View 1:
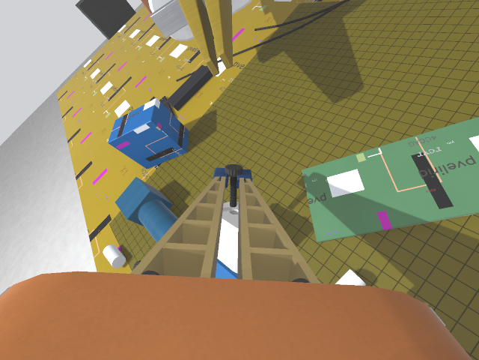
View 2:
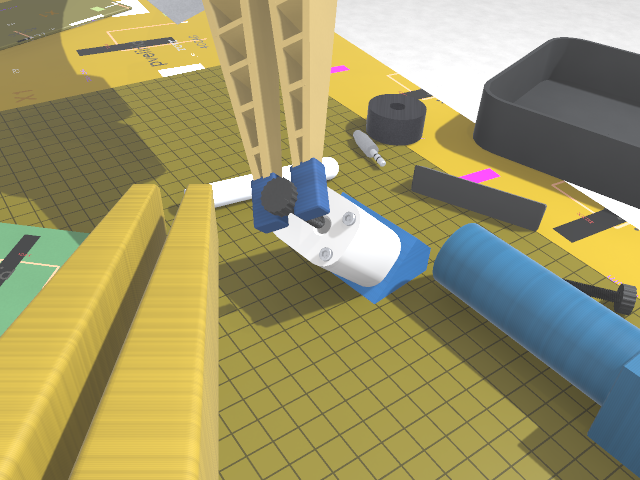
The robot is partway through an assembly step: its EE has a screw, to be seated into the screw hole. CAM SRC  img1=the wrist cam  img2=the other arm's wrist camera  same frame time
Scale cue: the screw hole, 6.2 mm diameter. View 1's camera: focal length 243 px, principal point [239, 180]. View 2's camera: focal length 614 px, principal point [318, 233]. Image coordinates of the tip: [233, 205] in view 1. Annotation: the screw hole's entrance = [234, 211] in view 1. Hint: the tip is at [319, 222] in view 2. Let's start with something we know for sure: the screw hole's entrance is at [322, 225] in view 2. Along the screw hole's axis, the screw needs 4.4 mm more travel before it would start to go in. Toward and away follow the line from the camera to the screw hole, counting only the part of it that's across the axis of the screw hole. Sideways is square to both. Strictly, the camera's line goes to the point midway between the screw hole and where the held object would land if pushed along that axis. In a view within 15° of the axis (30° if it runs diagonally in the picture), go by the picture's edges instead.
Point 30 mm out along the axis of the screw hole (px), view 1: [237, 173]
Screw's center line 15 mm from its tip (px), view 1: [233, 186]
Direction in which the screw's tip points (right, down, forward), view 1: [-0.03, 0.92, 0.39]
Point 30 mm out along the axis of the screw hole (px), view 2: [276, 198]
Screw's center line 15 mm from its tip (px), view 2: [298, 209]
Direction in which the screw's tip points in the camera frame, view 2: [0.46, 0.28, 0.84]
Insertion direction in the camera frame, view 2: [0.50, 0.27, 0.82]
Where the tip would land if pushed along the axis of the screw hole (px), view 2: [325, 225]
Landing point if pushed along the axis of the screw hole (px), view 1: [232, 211]
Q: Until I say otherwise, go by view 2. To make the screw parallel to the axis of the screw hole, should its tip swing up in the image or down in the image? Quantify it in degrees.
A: 1.5 degrees up
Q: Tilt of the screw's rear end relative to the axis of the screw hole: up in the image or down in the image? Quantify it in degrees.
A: 1.5 degrees up
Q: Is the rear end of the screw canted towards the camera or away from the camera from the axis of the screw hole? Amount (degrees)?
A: 1.8 degrees towards
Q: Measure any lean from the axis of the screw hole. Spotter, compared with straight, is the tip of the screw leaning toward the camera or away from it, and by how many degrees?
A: Away from the camera, 1.8°
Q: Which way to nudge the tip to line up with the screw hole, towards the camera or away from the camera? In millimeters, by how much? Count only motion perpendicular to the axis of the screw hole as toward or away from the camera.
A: 1.4 mm away
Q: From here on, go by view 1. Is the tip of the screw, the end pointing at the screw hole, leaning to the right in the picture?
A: Yes
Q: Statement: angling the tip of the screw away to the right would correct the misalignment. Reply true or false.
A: false
